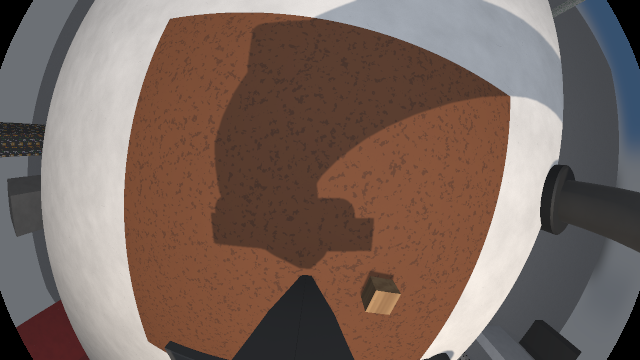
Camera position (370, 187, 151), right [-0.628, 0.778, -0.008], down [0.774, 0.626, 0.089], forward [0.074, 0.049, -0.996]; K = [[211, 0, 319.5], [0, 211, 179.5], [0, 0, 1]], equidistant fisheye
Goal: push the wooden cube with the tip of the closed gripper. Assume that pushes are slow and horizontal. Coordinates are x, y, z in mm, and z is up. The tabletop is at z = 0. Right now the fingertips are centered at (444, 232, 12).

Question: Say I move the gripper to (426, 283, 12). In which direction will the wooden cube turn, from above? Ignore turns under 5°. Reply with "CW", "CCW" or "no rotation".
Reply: no rotation

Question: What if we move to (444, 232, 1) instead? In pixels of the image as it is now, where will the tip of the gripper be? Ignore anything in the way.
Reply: (307, 270)

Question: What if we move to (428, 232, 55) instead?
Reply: (319, 298)
